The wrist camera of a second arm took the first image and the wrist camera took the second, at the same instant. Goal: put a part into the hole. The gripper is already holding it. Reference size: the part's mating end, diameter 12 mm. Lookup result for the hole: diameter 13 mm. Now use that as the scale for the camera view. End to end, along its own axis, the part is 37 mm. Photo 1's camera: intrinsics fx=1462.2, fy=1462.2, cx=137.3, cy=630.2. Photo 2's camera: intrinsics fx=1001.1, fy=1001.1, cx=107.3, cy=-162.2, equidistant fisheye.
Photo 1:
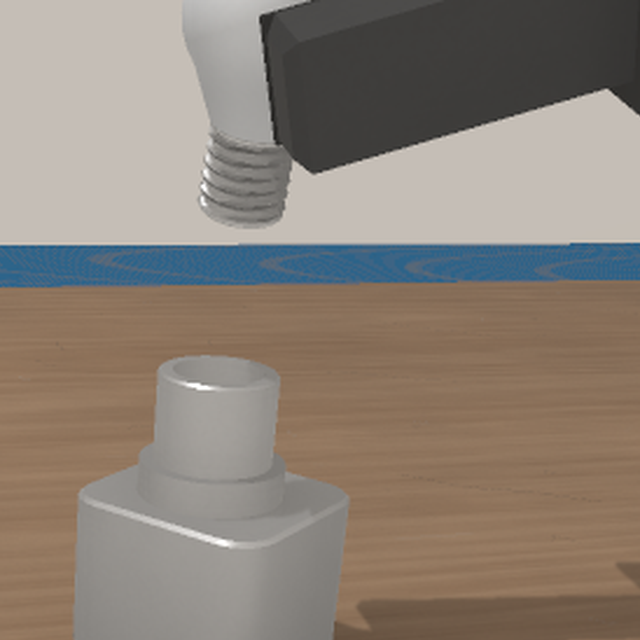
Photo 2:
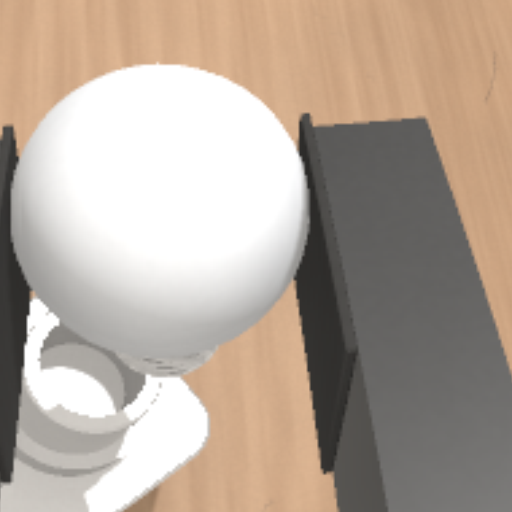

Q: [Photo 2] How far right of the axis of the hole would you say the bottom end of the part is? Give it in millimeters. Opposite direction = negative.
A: +2.8
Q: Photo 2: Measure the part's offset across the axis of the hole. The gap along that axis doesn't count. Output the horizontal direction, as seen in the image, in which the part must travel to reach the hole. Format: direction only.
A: left
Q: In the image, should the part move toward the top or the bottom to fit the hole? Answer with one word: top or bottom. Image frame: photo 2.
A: top
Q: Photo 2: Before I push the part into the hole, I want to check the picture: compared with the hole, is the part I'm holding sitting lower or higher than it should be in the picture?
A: lower
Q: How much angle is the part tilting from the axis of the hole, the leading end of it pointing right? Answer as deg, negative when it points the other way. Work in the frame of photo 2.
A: +16.0
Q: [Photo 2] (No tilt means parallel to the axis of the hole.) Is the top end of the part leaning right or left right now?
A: Left
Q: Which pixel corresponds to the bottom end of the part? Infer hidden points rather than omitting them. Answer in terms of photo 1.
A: (240, 210)
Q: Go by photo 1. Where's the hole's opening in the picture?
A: (219, 371)
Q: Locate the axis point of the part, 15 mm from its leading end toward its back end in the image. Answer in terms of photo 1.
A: (259, 101)
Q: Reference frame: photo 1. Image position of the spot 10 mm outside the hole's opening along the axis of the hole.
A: (224, 299)
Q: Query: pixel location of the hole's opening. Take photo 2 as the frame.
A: (93, 364)
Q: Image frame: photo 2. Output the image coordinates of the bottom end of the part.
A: (165, 325)
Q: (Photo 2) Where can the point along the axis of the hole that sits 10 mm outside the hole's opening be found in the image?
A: (112, 338)
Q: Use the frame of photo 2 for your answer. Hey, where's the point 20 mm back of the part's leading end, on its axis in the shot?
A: (161, 243)
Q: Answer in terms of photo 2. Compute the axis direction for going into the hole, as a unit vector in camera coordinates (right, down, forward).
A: [-0.21, 0.72, 0.66]
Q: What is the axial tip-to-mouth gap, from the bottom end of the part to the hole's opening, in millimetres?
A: 21.4
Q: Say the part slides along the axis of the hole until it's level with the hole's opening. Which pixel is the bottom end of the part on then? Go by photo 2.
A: (117, 382)
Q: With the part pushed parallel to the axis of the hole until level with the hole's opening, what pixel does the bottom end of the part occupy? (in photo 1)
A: (227, 365)
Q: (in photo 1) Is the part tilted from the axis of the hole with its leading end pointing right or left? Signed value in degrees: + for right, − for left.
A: -4.8
